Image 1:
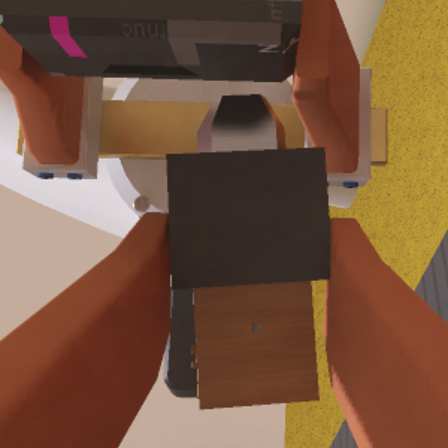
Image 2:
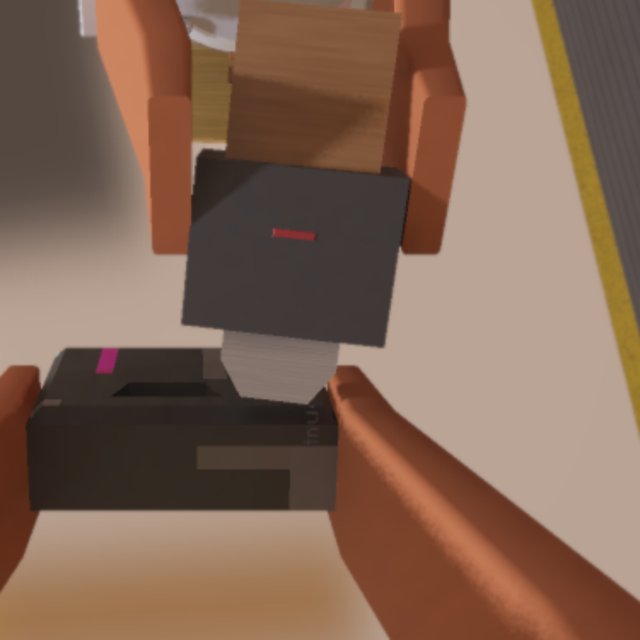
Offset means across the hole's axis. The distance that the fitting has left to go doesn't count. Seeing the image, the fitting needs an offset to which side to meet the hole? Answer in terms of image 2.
The left
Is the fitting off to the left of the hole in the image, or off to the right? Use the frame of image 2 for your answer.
It's off to the right.
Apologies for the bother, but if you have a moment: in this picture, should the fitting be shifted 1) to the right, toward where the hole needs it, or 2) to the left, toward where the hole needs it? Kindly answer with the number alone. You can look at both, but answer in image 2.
2
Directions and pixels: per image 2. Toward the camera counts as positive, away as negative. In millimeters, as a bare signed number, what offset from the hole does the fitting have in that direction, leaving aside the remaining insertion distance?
8.5
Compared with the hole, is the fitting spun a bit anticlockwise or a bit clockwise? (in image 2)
clockwise
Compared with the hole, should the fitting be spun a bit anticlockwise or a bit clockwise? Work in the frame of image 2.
anticlockwise
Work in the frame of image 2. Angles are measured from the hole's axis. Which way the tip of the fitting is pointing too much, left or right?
It points too much to the left.
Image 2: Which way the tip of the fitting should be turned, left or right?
It should be turned to the right.
